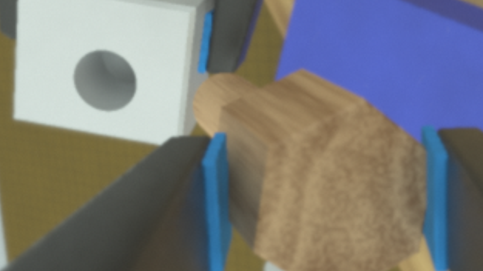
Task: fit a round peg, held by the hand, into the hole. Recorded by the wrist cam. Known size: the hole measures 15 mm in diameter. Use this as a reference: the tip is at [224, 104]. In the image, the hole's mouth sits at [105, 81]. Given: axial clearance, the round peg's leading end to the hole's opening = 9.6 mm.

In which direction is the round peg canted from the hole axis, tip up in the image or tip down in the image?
down

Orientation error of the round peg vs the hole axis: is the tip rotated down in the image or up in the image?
down

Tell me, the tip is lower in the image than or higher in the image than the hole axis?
lower

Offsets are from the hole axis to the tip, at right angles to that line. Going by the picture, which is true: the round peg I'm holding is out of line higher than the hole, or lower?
lower

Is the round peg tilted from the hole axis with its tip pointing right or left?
left

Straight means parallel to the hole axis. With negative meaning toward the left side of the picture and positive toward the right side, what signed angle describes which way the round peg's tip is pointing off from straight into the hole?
-27°
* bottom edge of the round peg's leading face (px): [226, 134]
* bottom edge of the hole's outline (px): [107, 111]
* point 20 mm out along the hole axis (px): [73, 112]
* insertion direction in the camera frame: [0.11, -0.31, 0.94]
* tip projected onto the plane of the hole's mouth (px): [232, 89]
